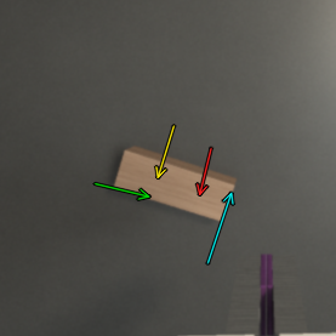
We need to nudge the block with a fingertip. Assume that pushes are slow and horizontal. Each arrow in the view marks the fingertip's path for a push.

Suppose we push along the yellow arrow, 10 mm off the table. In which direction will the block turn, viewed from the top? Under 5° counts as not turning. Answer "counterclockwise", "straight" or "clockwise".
counterclockwise
